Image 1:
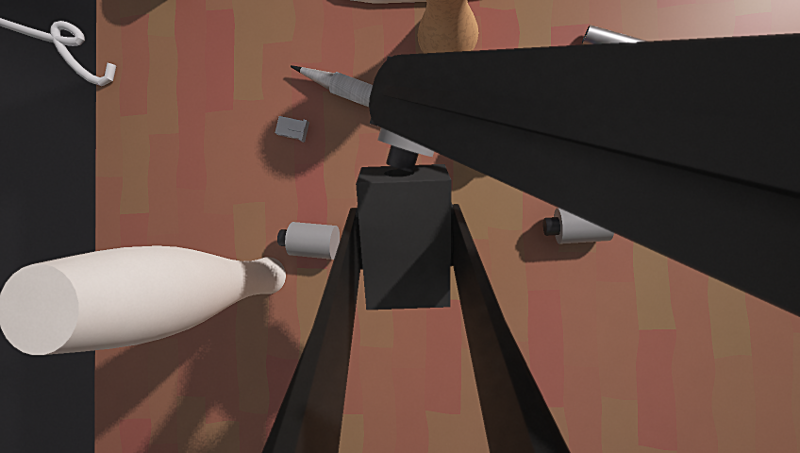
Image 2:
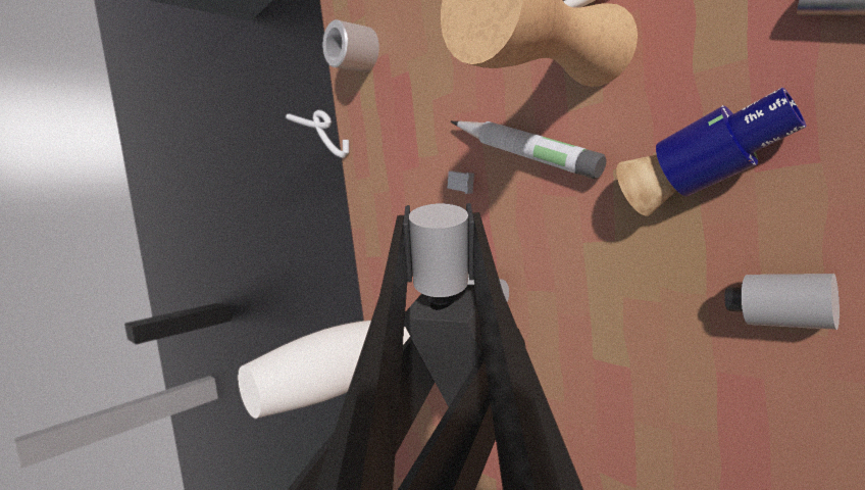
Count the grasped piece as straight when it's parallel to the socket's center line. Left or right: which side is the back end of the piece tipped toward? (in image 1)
Right
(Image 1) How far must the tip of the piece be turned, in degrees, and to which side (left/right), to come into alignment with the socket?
19 degrees, right
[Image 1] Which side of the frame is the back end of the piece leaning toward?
Right
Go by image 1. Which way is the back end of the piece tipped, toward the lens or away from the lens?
Away from the lens
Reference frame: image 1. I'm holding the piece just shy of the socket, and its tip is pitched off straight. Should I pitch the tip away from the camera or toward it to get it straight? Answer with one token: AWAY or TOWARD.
AWAY
